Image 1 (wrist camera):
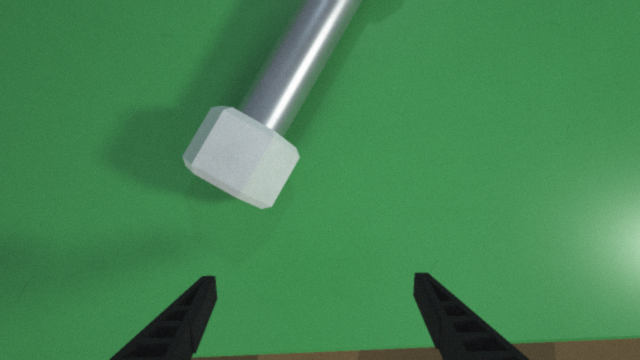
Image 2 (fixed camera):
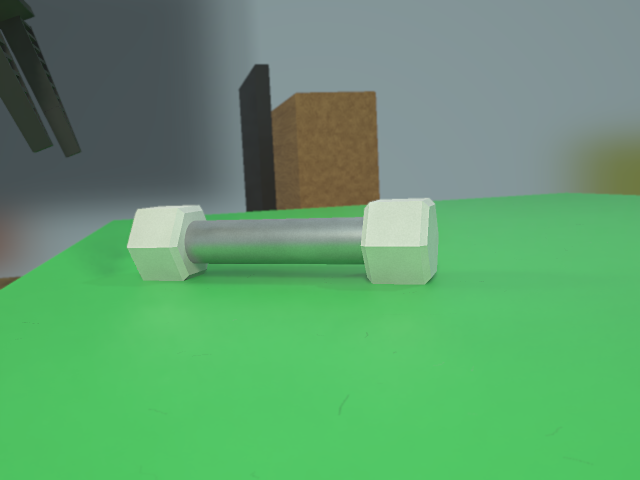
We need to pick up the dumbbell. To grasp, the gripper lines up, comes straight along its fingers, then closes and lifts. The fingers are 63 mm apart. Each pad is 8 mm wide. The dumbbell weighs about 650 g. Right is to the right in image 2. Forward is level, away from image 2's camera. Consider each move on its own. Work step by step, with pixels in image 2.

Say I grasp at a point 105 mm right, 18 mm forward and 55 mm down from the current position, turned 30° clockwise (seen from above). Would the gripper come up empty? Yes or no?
Open fingertips: (259, 257) and (304, 241)
Their height above the table: 16 mm
Way in: clear.
The fingers overlap it by 18 mm from their tips.
Width at the pads: 23 mm
Once gripped, the pads press on it head-on.
Weight: about 650 g
Center of mass: (278, 241)
The pads can hold that.
Answer: No

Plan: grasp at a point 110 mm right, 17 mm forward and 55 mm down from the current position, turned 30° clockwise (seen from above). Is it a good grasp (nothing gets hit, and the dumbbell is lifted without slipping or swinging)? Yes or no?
Open fingertips: (269, 256) and (312, 240)
Their height above the table: 16 mm
Way in: clear.
The fingers overlap it by 18 mm from their tips.
Width at the pads: 23 mm
Once gripped, the pads press on it head-on.
Weight: about 650 g
Center of mass: (278, 241)
The pads can hold that.
Answer: Yes

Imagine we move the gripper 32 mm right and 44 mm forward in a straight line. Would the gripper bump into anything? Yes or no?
Path of the gripper's tip: (60, 152) to (150, 151)
Height above the table: 71 mm to 71 mm
Nothing is in the way.
Answer: No
